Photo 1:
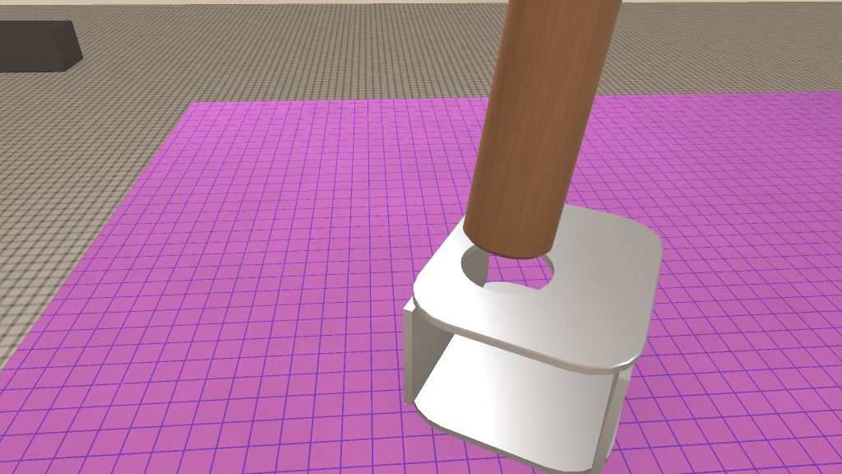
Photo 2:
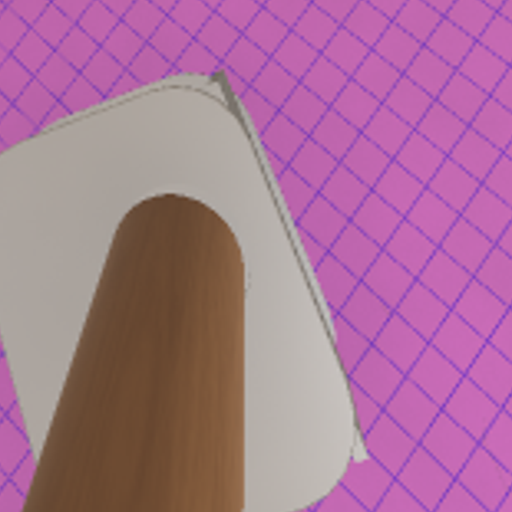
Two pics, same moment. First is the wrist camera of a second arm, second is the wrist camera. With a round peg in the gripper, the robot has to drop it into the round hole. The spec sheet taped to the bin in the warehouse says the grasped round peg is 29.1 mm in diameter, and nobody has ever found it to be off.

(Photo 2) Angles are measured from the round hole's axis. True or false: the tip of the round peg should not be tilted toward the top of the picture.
True
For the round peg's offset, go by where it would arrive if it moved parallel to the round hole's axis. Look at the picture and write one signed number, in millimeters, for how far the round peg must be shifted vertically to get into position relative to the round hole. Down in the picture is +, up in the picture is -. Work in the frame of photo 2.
+2.3 mm
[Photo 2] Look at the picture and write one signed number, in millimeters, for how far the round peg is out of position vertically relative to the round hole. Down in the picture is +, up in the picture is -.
-2.3 mm
